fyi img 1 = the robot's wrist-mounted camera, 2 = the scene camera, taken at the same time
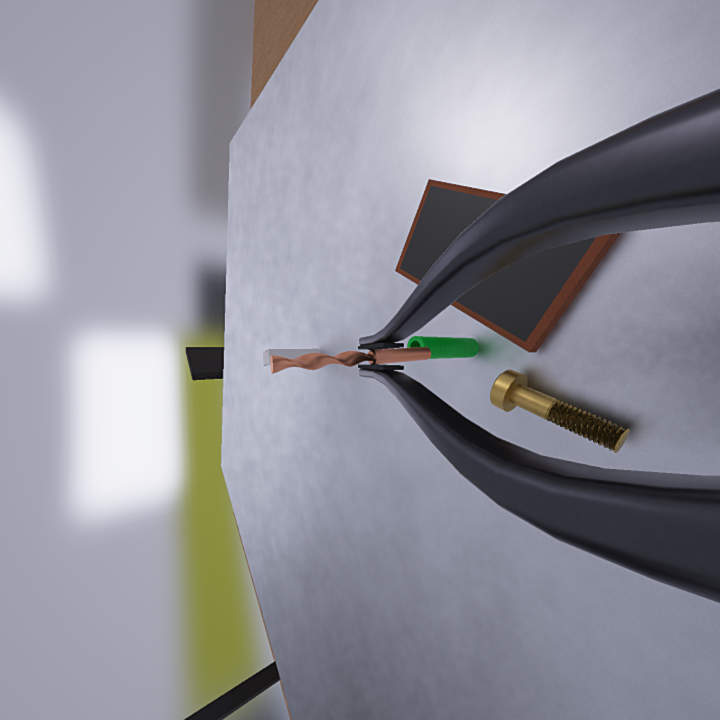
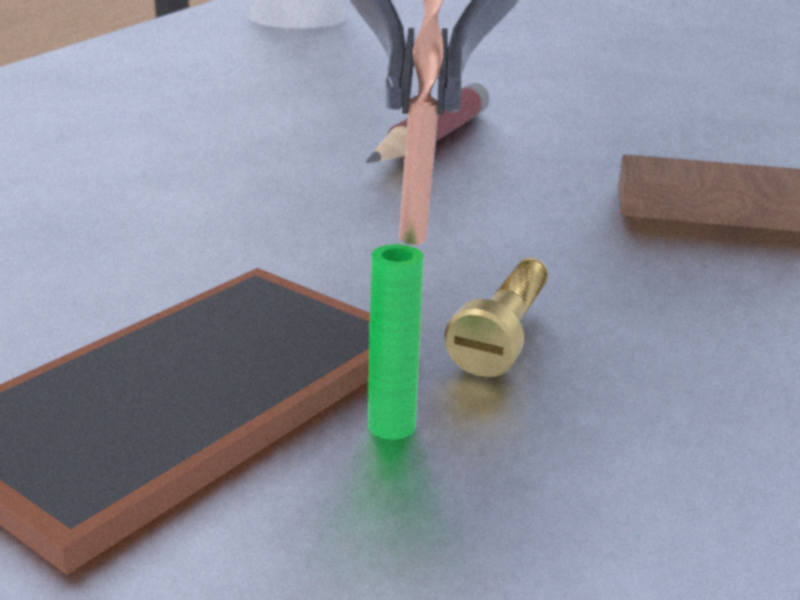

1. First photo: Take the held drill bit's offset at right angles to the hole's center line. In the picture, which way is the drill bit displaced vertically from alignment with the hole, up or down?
Down
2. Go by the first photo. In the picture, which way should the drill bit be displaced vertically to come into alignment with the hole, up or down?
Up
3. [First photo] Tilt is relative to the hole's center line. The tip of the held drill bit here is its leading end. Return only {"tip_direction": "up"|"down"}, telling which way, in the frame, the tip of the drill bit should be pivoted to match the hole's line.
{"tip_direction": "down"}
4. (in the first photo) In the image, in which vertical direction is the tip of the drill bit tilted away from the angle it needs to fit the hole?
Up
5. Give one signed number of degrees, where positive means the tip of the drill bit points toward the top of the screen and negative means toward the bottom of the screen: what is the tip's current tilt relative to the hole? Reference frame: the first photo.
2.3
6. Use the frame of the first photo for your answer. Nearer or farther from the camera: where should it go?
farther
